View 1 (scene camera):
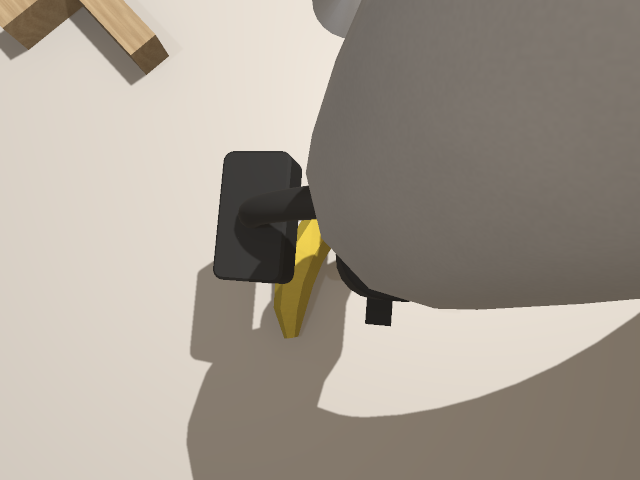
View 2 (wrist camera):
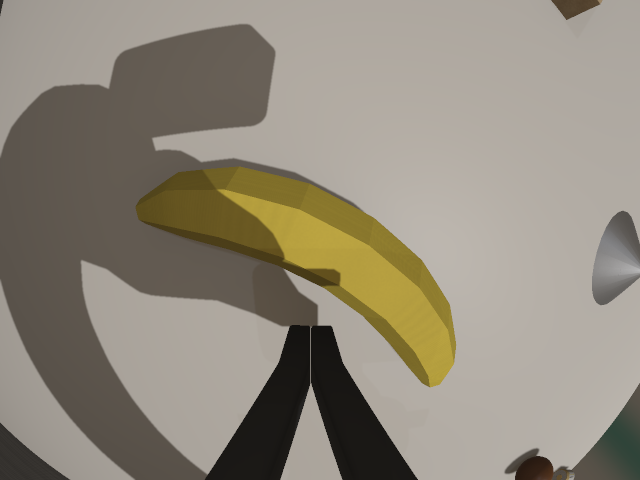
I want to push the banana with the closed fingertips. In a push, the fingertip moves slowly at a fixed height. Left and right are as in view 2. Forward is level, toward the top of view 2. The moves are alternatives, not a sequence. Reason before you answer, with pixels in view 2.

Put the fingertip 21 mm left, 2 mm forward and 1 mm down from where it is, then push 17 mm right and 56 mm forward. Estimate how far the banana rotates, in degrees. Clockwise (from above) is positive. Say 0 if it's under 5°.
Center of mass: [336, 270]
Path: [259, 332] to [298, 191]
Looking along the push, its line passes 22 mm left of the center of mass.
Pushing on the left turns it clockwise.
Answer: 26

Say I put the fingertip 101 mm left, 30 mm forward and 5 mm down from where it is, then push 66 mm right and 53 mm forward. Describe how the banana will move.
Center of mass: [336, 270]
Path: [99, 261] to [216, 128]
Looking along the push, its line passes 70 mm left of the center of mass.
Pushing on the left turns it clockwise.
Answer: It slides, and turns clockwise by about 25° (seen from above).

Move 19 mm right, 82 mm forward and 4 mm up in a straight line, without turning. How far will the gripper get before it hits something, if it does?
Path of the gripper's tip: [310, 337] to [366, 121]
Height above the table: 13 mm to 17 mm
After 13 mm, a finger hits the banana at [339, 297].
Answer: About 13 mm
